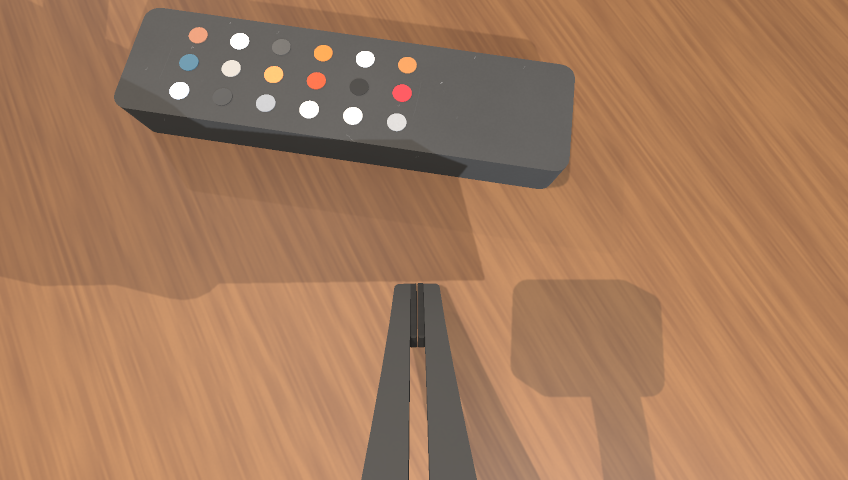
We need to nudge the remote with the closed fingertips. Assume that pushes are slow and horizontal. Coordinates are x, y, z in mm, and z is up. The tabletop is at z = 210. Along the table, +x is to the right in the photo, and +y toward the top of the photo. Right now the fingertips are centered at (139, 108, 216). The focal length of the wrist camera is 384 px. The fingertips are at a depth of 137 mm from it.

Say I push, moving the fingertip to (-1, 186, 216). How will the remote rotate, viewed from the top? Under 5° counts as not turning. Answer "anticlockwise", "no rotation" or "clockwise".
no rotation

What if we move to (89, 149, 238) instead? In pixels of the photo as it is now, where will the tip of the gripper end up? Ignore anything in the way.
(262, 150)

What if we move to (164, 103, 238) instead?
(503, 296)
